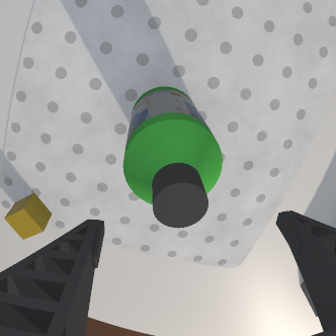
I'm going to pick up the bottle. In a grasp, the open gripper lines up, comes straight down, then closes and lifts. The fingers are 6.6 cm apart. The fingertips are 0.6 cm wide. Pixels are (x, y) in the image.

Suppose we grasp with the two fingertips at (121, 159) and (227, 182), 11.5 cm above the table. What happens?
It's held firmly, and lifts cleanly.
